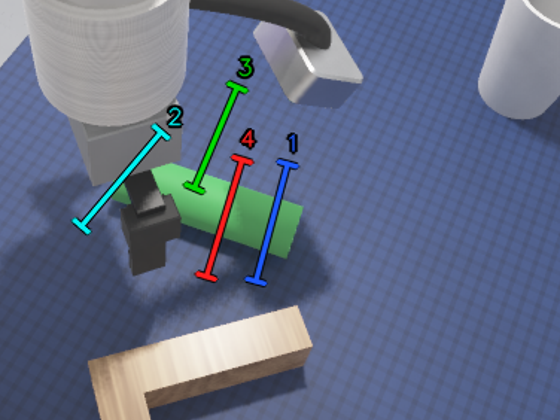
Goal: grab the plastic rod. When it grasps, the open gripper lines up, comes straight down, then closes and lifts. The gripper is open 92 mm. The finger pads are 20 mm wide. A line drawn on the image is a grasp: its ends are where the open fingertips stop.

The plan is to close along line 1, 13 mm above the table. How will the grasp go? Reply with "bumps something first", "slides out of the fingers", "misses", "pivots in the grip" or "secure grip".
secure grip
